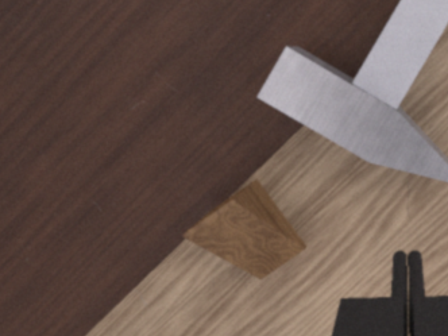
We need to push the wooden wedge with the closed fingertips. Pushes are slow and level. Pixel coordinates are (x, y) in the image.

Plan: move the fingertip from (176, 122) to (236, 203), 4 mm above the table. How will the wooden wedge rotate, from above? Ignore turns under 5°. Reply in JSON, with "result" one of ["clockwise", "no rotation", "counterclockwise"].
{"result": "no rotation"}
